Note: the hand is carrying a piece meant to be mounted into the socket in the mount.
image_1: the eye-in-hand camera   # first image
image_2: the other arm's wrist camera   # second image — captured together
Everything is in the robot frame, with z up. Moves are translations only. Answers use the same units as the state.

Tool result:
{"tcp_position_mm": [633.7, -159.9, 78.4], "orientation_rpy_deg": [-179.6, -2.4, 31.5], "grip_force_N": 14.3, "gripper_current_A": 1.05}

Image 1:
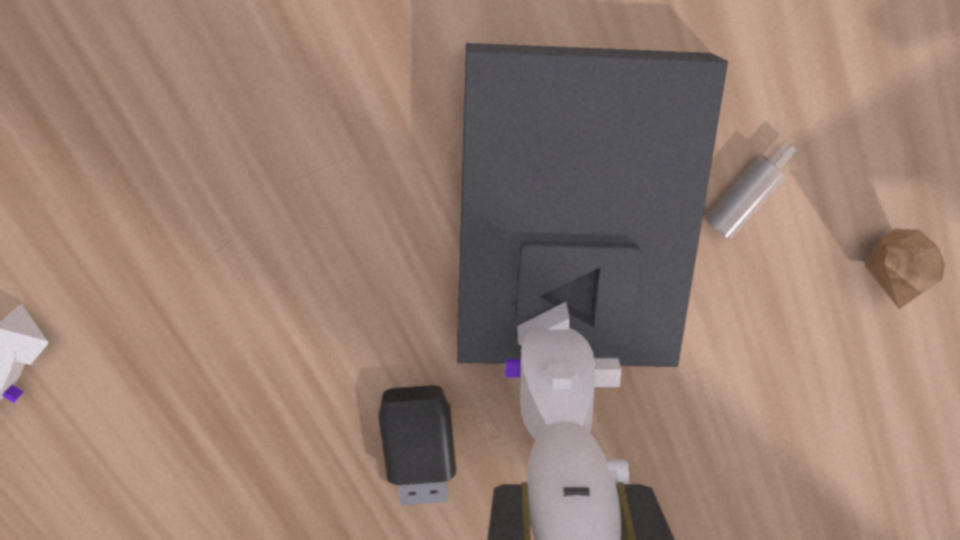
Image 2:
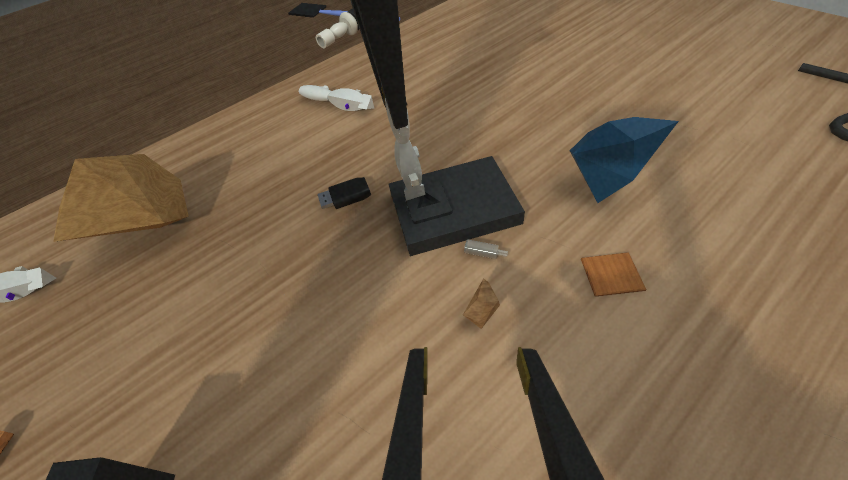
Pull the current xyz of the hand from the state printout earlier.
[633.7, -159.9, 78.4]
